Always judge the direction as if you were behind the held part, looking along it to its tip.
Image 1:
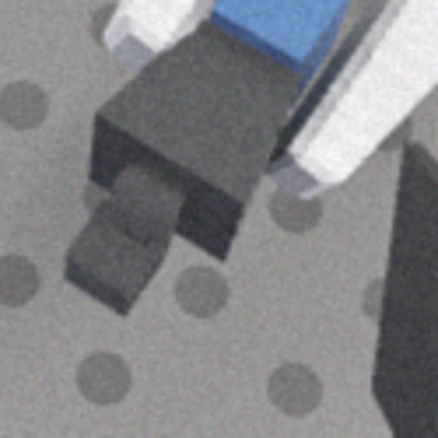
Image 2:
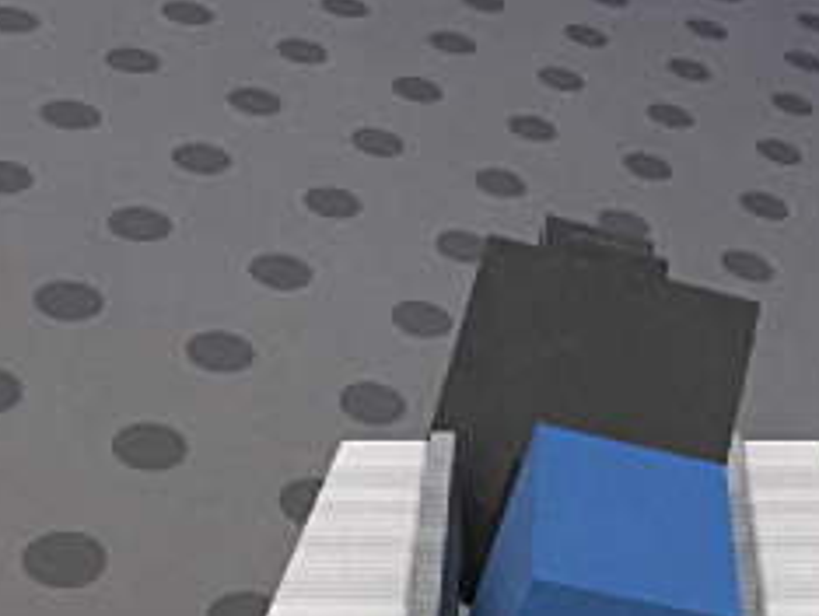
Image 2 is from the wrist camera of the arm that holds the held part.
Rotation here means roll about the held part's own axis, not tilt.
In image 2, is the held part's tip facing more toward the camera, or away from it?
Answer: away

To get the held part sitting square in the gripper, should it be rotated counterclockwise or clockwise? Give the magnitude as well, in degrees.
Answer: counterclockwise, 17°
